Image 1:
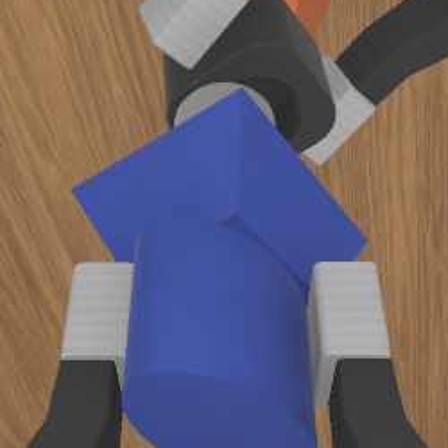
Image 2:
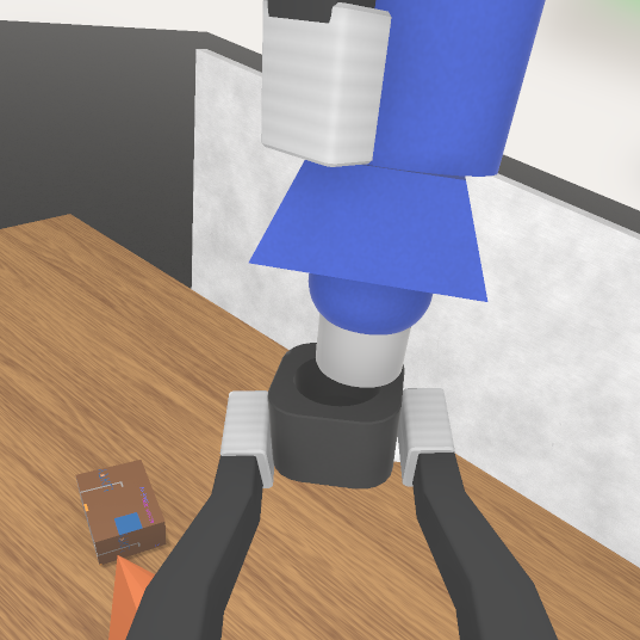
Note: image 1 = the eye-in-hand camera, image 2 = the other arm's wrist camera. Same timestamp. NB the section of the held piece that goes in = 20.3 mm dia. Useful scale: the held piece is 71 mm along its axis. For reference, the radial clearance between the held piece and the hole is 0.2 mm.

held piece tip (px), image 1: (224, 122)
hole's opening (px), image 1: (253, 118)
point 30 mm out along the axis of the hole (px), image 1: (272, 226)
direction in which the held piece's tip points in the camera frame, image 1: [0.00, -0.79, 0.61]
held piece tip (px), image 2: (358, 364)
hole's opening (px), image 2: (338, 378)
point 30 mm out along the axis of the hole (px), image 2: (343, 247)
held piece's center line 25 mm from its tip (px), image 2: (374, 257)
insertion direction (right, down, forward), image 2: [-0.02, 0.75, 0.66]
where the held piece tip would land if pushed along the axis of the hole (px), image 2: (358, 369)
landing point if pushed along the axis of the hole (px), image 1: (224, 118)
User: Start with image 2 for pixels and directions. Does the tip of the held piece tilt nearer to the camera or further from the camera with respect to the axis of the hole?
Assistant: nearer
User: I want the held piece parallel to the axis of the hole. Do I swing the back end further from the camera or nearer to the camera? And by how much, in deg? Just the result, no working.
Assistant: 3° nearer
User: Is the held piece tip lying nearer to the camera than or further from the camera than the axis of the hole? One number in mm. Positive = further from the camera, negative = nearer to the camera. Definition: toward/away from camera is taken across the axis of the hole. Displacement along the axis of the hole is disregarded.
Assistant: 4.1
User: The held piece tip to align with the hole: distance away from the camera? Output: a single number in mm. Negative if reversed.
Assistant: -4.1
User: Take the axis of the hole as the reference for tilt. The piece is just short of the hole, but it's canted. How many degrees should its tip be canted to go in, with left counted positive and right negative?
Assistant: -5°
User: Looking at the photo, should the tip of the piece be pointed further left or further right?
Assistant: It should be pointed further right.
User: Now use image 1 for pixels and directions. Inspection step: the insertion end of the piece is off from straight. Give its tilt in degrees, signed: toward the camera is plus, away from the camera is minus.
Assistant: -2°
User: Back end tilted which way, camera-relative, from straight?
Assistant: Toward the camera.
